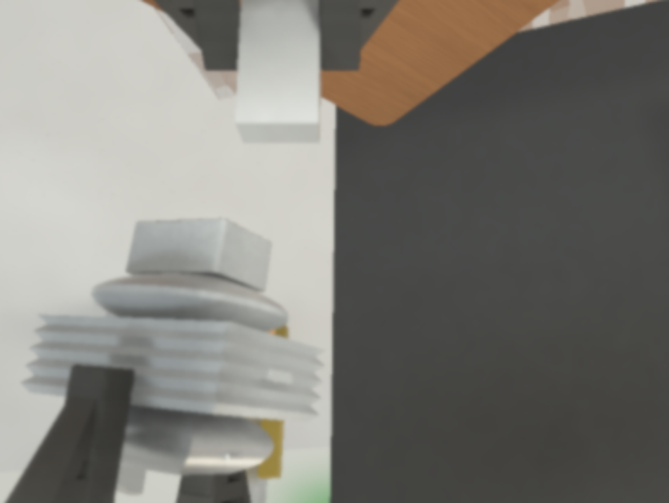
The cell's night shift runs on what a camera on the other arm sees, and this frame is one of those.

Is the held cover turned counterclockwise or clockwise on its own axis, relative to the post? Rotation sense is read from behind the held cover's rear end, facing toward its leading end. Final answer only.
Counterclockwise
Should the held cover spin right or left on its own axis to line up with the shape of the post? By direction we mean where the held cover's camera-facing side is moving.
Right
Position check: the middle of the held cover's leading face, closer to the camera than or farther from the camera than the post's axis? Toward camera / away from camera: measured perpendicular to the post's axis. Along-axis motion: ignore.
Farther
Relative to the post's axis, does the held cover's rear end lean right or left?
Left
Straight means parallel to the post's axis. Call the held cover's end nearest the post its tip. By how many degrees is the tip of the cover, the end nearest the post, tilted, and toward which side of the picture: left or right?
6.1° to the right
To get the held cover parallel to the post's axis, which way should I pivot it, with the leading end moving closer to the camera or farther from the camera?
Closer
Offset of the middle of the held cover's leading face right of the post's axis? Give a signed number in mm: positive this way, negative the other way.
-13.6
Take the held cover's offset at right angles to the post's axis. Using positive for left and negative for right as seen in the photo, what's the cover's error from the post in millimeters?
+13.6 mm
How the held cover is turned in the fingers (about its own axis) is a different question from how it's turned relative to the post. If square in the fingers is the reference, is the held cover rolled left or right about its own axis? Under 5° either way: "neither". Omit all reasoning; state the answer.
Left
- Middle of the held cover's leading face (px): [205, 232]
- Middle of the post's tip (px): [279, 133]
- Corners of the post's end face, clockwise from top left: [235, 122], [318, 122], [320, 143], [243, 143]
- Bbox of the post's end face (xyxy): [235, 122, 320, 143]
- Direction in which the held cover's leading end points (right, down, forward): [0.10, -0.93, 0.35]
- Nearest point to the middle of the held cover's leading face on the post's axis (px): [276, 224]
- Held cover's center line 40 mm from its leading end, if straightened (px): [191, 450]
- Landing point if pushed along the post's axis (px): [210, 144]
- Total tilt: 6.3°
